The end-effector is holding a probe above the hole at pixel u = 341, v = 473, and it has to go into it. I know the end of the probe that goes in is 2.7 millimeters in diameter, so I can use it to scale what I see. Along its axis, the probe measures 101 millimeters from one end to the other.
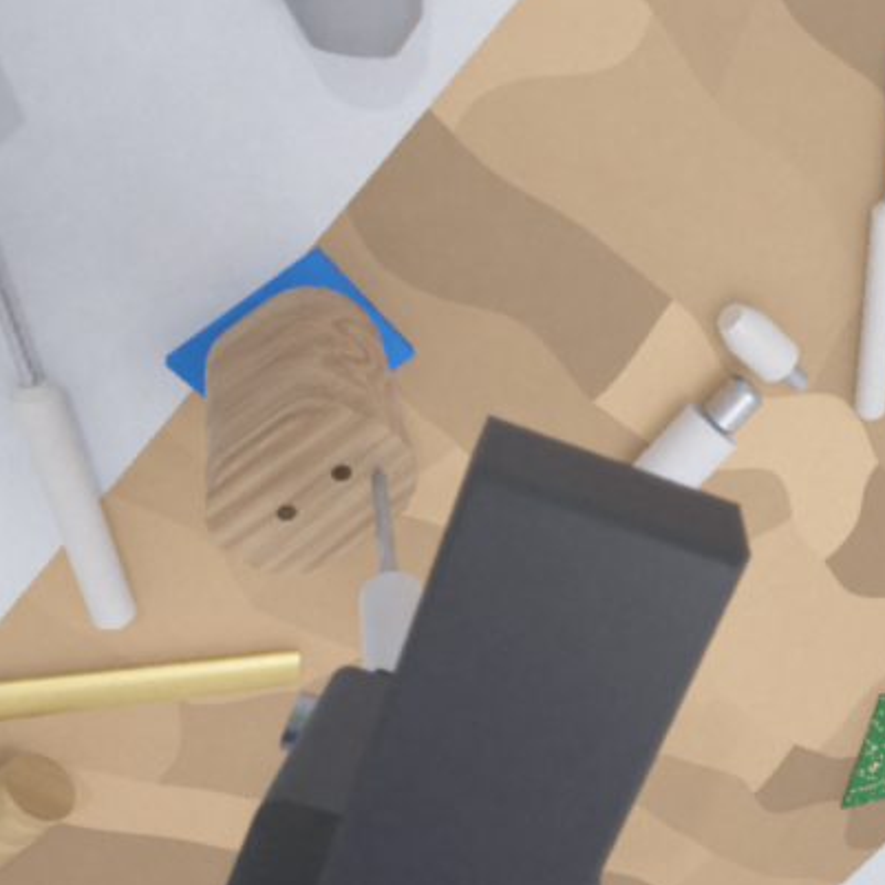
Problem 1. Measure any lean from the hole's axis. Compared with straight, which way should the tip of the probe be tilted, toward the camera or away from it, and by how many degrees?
Toward the camera, 7°
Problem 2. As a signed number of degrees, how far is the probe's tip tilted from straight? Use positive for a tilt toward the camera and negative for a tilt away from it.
-7°
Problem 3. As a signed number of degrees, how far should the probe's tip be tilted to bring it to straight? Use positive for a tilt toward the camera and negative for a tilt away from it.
+7°
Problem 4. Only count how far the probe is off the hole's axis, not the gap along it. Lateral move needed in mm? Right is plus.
-6 mm
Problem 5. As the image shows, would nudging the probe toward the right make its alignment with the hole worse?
Yes
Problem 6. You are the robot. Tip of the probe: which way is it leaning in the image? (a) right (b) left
a
